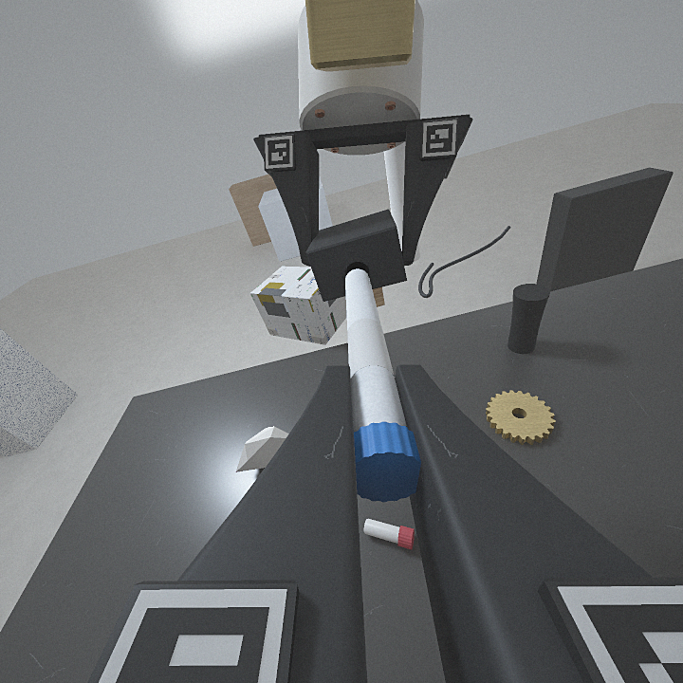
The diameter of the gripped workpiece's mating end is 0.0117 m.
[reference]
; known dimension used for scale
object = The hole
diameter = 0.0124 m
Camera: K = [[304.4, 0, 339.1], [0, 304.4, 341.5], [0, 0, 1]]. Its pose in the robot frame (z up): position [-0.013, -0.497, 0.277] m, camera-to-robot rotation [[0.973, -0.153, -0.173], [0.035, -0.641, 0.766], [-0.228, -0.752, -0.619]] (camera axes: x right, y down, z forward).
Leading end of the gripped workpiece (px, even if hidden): (357, 280)
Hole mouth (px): (357, 274)
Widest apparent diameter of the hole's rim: 24 px
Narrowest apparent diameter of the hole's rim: 23 px
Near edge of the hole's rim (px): (358, 262)
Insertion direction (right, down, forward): [0.07, -0.52, 0.85]
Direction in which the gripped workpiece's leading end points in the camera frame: [0.00, -0.52, 0.86]
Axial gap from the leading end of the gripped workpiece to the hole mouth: 8.2 mm
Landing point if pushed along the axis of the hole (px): (357, 274)
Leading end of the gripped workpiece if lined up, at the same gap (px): (357, 279)
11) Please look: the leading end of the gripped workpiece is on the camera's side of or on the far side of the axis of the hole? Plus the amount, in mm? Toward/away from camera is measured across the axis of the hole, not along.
0.2 mm to the far side
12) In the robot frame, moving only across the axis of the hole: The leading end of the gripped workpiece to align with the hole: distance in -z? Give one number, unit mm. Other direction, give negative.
-0.2
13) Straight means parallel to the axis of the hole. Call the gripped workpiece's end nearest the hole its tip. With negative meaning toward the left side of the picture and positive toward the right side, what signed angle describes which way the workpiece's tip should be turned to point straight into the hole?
+4°
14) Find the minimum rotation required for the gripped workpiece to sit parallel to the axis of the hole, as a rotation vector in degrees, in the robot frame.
[0, -1, -4]
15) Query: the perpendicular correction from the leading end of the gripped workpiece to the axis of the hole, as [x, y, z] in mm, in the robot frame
[0.1, 0.0, 0.2]
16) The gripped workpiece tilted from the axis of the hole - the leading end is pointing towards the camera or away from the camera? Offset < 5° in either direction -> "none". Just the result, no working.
none
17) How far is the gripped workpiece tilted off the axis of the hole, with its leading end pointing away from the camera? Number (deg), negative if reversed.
+1
